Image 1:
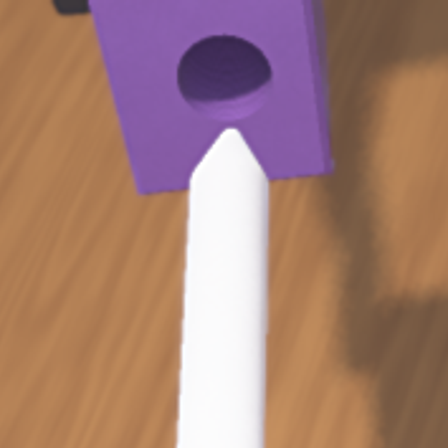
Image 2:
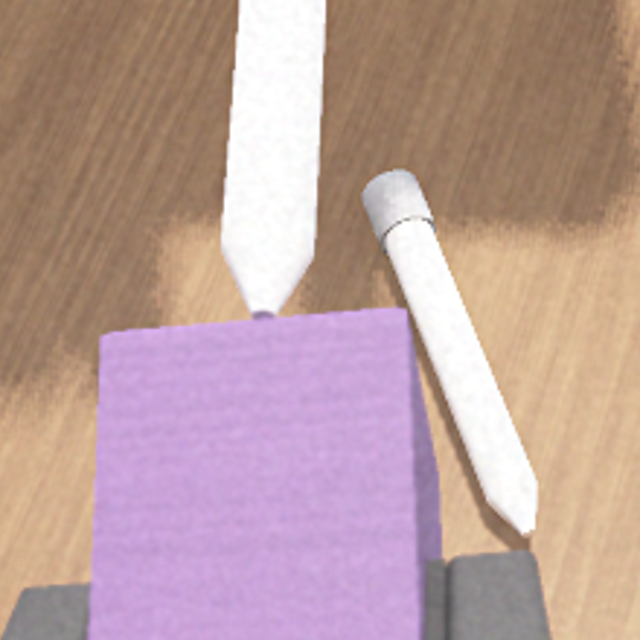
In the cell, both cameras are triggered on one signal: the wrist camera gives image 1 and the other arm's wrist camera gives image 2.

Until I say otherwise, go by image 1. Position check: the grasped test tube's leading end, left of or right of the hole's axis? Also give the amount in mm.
0.9 mm right

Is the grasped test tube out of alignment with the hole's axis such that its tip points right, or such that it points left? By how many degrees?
1 deg right

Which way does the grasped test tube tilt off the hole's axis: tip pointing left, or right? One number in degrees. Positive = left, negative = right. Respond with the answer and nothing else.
-1

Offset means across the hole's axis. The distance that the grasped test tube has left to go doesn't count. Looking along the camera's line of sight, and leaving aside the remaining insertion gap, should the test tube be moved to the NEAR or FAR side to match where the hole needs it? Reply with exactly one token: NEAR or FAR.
NEAR

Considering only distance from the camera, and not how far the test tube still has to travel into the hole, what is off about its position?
It is too far from the camera

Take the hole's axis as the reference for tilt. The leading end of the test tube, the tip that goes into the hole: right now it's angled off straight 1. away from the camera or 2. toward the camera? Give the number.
2

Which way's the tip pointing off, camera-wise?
Toward the camera.
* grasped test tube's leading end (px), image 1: (231, 136)
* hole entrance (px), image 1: (224, 78)
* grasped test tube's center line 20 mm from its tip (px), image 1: (227, 270)
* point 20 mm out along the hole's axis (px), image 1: (222, 188)
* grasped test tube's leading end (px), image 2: (263, 315)
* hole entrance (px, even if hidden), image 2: (267, 397)
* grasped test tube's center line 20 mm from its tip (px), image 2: (274, 146)
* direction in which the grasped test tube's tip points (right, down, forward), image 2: [-0.01, 0.89, -0.46]
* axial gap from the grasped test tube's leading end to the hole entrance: 9.1 mm
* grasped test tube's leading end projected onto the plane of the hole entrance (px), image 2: (263, 405)
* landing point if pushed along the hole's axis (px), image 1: (232, 88)
